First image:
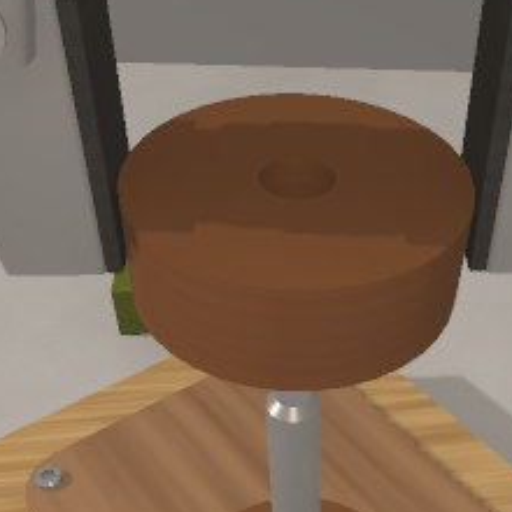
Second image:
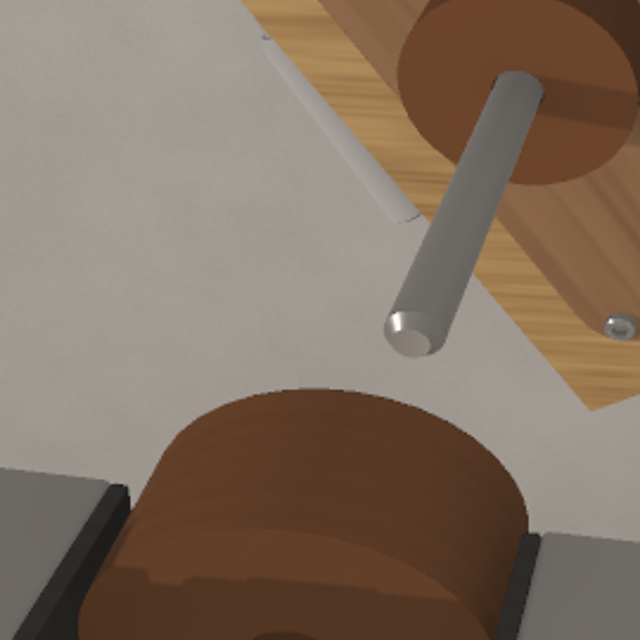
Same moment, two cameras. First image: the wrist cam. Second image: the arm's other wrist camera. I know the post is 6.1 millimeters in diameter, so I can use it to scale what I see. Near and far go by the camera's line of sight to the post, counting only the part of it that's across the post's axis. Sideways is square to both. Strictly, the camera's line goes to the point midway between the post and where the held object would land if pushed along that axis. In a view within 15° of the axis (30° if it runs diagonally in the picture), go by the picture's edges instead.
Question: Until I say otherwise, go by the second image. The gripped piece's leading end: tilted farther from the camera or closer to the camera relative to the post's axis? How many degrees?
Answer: 0°

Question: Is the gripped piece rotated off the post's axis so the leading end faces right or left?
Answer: left

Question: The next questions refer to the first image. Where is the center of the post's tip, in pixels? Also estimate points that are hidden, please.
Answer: [293, 395]

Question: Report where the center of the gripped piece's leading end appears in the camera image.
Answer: [294, 279]

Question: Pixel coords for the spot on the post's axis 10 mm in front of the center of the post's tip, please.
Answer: [291, 325]

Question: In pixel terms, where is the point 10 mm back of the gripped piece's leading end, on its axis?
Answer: [297, 188]

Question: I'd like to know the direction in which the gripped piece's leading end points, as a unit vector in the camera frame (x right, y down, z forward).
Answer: [-0.03, 0.69, 0.72]

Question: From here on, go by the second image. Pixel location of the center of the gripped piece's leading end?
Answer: [345, 511]

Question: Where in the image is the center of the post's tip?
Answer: [410, 343]

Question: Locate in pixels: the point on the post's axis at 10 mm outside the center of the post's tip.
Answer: [369, 438]

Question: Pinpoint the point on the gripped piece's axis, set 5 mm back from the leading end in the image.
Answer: [322, 573]

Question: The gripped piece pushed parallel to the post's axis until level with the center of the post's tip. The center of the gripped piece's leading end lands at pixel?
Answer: [414, 347]

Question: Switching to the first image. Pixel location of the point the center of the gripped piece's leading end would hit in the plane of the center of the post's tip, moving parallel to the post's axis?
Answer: [296, 397]
